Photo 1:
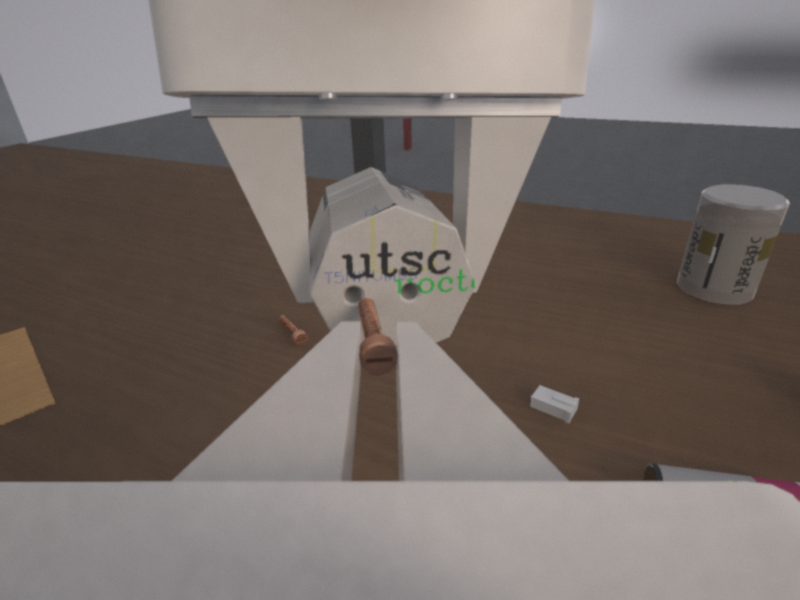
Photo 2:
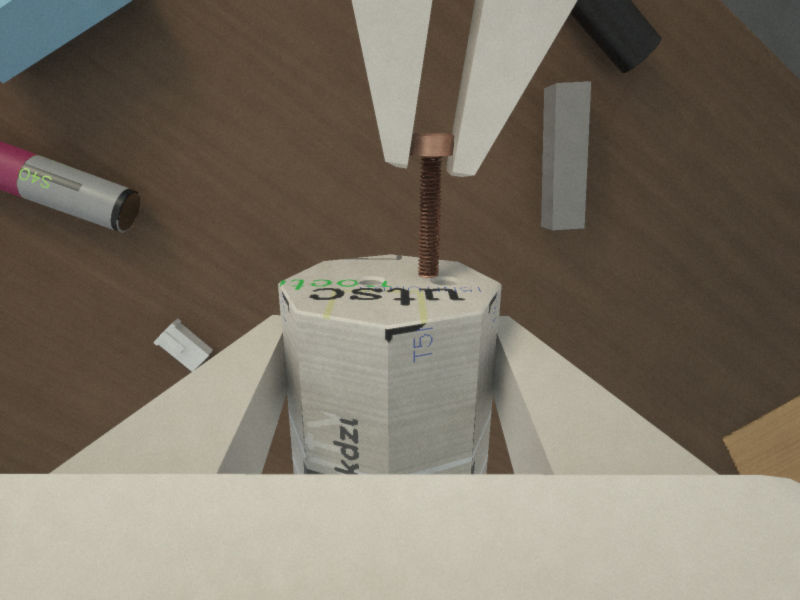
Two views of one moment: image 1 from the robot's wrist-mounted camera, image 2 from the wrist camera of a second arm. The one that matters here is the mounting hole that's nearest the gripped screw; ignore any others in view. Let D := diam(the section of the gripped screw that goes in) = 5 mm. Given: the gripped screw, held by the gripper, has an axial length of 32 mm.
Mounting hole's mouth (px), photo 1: x=353, y=295
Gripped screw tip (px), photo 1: x=366, y=304
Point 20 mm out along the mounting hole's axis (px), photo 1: x=359, y=326
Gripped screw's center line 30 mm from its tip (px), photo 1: x=378, y=356
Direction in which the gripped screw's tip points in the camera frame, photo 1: [-0.16, -0.42, 0.89]
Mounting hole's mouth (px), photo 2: x=444, y=280
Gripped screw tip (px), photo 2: x=428, y=275
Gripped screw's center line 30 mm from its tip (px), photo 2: x=431, y=141
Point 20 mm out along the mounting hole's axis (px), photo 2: x=448, y=192
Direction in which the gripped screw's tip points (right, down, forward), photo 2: [-0.01, 0.94, 0.33]
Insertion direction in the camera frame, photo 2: [-0.01, 0.94, 0.34]
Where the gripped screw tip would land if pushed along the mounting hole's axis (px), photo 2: x=428, y=277
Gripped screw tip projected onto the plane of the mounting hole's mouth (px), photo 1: x=365, y=303
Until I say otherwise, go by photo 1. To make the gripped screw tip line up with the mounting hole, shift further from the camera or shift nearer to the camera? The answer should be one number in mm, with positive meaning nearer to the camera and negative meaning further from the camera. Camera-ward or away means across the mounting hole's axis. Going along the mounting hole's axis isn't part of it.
3.4
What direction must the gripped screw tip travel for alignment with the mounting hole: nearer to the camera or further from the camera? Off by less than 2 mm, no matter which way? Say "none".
Nearer
